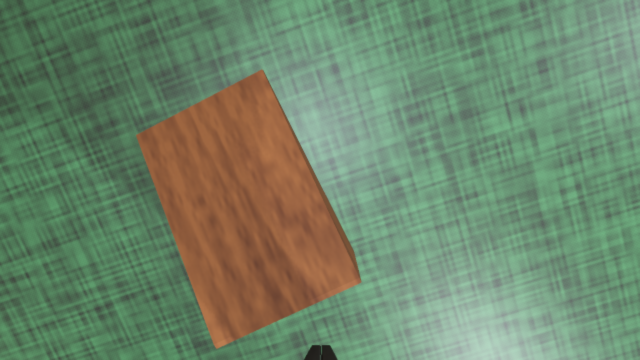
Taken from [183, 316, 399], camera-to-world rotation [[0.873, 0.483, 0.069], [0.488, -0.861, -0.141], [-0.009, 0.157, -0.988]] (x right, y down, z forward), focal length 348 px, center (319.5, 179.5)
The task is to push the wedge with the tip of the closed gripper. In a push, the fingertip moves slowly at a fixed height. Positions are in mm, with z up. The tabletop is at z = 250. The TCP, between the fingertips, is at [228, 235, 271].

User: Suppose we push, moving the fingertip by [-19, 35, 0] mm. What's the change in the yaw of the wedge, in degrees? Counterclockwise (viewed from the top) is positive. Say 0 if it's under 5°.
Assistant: 18

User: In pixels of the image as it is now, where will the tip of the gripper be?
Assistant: [321, 262]

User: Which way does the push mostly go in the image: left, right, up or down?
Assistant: up

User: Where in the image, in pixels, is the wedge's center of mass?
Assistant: [257, 225]
